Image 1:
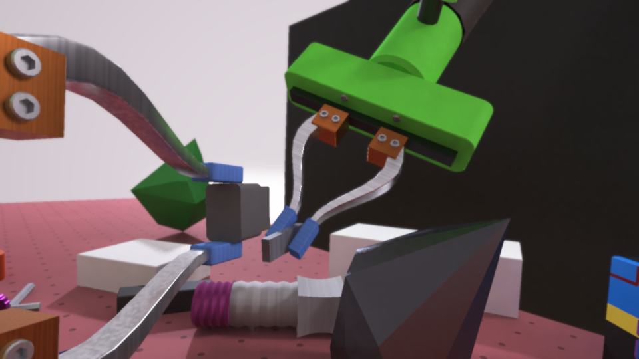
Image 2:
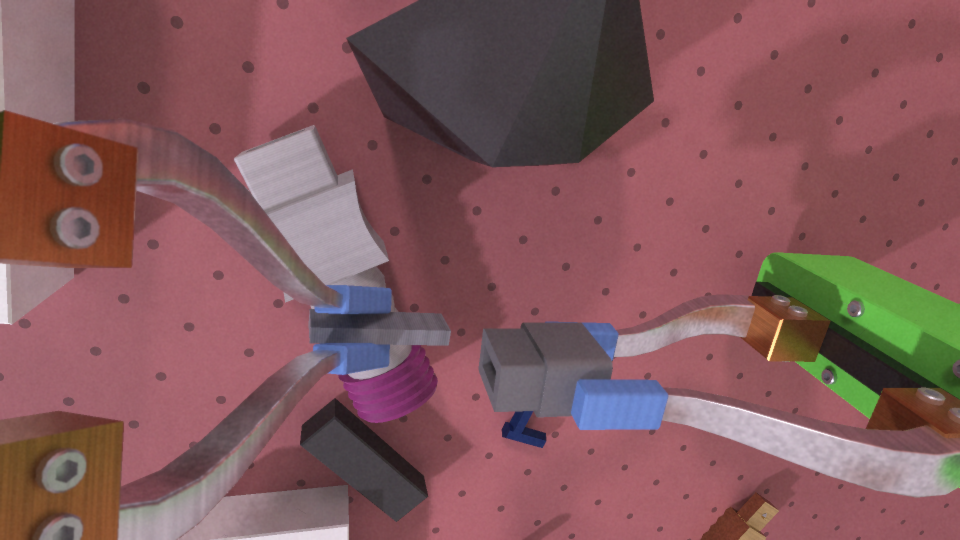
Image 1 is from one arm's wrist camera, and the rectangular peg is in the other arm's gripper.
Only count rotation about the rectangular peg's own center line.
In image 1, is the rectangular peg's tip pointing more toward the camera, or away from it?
Toward
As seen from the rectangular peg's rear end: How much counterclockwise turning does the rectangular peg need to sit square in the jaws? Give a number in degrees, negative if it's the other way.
+23
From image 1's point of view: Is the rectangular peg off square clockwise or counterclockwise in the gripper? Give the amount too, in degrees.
Counterclockwise, 23 degrees
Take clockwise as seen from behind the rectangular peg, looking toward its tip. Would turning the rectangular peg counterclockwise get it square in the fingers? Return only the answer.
Yes
